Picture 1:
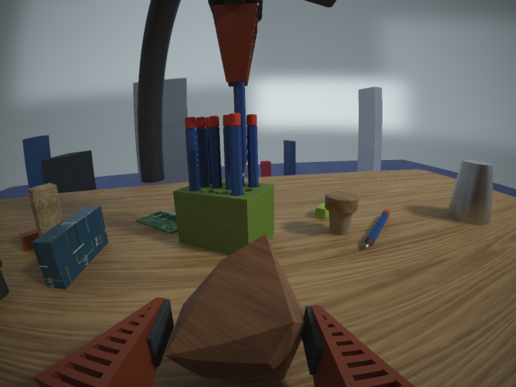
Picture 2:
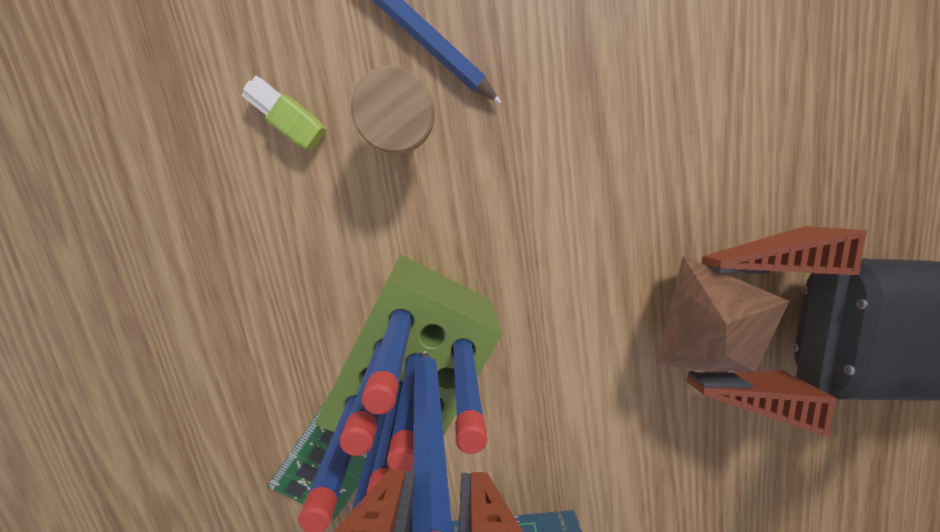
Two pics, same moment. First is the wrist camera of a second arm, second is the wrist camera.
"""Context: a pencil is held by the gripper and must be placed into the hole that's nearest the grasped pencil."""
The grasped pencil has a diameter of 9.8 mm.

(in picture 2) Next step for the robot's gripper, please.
Swing the pencil's back end 4° left, pivoting on its leading end. Move the pencil 3 mm right and 3 mm toward the camera. Then push it straight in.
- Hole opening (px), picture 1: [245, 189]
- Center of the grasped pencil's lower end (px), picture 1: [242, 176]
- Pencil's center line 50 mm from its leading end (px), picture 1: [240, 121]
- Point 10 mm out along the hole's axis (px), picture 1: [245, 179]
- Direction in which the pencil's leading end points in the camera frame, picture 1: [0.03, 0.95, 0.32]
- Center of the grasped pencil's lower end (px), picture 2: [425, 352]
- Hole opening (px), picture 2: [432, 336]
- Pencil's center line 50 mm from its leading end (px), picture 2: [427, 418]
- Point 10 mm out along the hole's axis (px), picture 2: [431, 345]
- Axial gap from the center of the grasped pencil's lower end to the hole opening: 12 mm
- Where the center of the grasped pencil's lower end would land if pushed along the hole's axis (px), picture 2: [426, 341]
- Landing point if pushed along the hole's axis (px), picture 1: [243, 189]

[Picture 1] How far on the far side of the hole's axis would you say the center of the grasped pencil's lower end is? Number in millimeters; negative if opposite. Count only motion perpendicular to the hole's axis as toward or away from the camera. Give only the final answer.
+3

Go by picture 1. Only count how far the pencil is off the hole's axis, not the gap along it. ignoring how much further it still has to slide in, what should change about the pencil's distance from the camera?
make it closer
